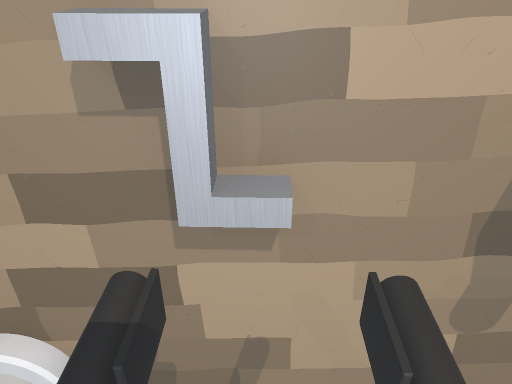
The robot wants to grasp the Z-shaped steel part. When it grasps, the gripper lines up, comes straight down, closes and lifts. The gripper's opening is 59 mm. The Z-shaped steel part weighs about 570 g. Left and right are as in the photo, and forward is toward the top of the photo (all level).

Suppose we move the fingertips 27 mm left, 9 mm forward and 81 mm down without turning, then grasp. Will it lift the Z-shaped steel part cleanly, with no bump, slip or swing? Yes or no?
Yes
